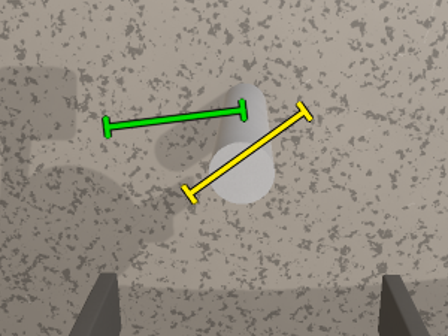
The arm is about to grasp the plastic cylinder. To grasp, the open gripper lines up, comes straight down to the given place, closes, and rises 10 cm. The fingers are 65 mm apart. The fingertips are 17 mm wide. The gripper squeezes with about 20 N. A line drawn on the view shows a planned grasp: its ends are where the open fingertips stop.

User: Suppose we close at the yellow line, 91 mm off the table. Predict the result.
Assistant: It's held firmly, and lifts cleanly.
